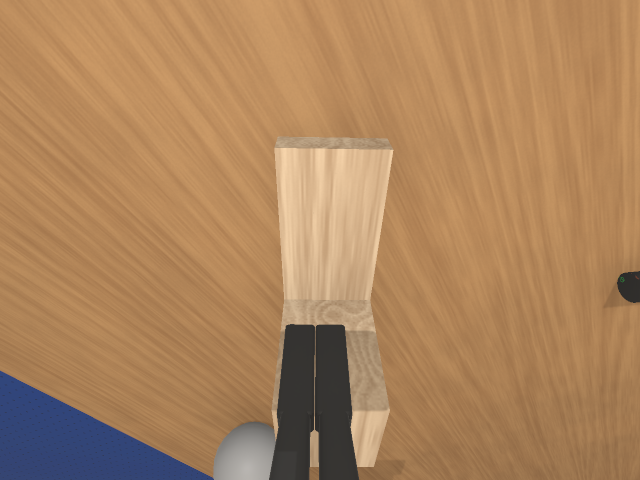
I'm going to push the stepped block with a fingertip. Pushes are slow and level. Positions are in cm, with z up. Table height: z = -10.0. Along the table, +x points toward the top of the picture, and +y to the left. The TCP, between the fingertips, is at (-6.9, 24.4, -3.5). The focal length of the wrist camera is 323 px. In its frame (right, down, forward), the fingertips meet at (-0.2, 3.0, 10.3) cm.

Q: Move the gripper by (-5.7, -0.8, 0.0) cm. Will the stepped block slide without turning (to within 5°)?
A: Yes.

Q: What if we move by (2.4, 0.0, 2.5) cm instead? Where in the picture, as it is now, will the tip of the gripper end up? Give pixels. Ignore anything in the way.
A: (313, 358)

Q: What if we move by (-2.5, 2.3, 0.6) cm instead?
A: (248, 395)

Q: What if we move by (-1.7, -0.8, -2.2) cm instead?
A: (334, 315)

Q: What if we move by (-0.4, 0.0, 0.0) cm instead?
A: (315, 342)

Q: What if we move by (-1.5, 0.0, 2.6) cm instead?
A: (315, 444)

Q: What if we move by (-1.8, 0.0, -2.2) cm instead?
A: (315, 317)
